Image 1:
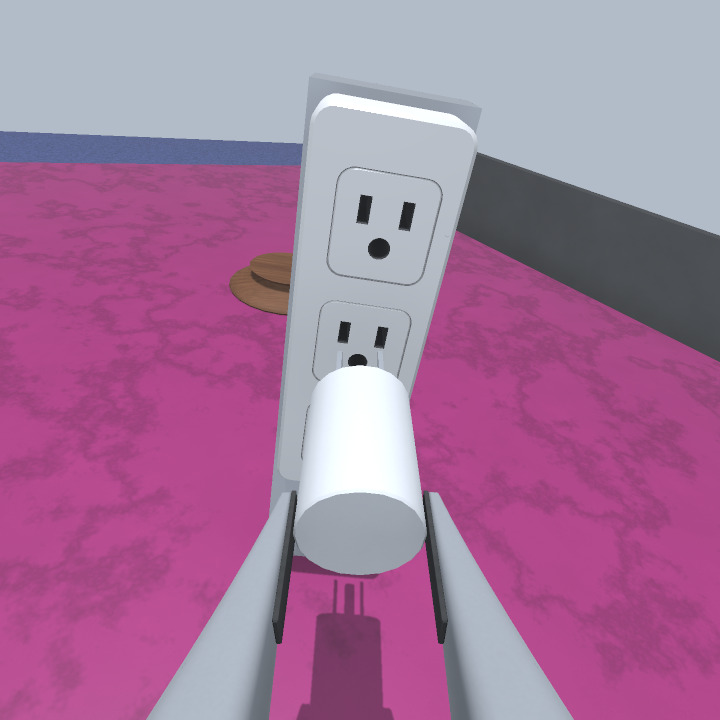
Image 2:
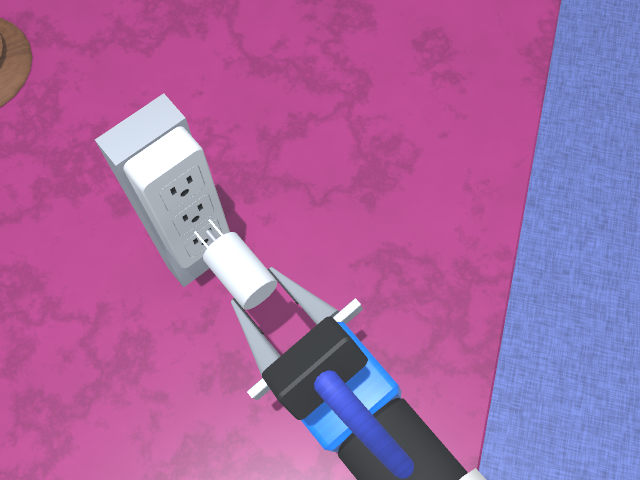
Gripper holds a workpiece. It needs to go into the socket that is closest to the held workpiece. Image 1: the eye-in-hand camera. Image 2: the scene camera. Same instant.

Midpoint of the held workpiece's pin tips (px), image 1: (359, 371)
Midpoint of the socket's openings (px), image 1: (360, 347)
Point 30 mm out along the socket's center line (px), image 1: (360, 401)
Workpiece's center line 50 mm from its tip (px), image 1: (359, 489)
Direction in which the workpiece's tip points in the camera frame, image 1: [0.00, -0.55, 0.84]
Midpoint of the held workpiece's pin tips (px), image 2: (204, 228)
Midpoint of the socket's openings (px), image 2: (194, 215)
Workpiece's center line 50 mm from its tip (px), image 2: (248, 280)
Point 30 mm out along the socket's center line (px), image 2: (219, 246)
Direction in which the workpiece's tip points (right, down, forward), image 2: [-0.63, -0.71, 0.31]
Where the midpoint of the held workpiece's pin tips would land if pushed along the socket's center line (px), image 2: (194, 216)
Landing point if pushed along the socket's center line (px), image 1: (360, 352)
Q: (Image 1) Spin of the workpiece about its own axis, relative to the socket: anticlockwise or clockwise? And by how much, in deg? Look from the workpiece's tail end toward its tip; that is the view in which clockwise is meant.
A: Anticlockwise, 9.1°
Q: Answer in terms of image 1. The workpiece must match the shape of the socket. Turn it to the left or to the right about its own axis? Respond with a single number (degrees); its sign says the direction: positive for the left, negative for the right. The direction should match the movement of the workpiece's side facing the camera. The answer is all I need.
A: -9.1
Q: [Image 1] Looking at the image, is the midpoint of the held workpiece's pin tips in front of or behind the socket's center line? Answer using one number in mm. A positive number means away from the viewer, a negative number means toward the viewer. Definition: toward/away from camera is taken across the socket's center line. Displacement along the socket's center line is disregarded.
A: 1.6
